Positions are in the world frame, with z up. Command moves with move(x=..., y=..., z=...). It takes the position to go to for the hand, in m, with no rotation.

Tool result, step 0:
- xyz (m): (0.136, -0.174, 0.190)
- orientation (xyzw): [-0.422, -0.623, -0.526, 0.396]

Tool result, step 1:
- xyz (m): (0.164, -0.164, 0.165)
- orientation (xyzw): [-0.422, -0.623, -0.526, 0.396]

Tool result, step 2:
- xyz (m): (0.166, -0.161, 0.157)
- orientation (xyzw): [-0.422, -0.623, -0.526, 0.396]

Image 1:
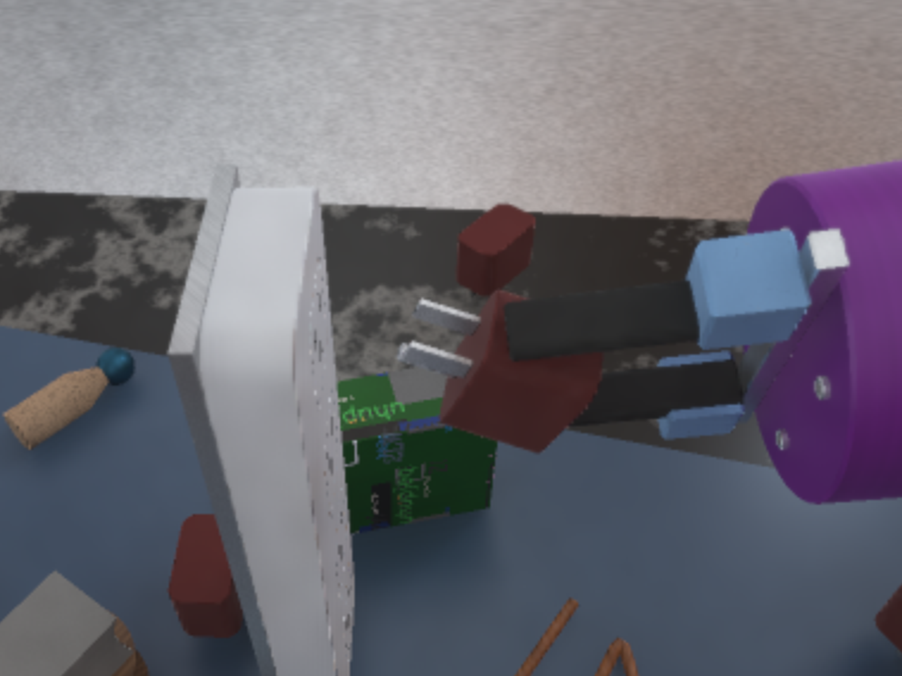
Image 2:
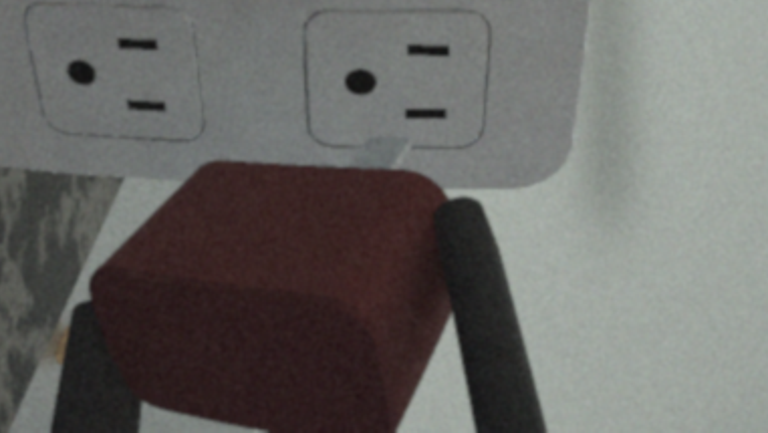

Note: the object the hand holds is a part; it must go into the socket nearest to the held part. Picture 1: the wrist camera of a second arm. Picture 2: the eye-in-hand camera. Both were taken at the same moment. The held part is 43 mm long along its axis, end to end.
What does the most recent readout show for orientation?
[-0.422, -0.623, -0.526, 0.396]

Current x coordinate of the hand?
0.166 m

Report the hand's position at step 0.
(0.136, -0.174, 0.190)
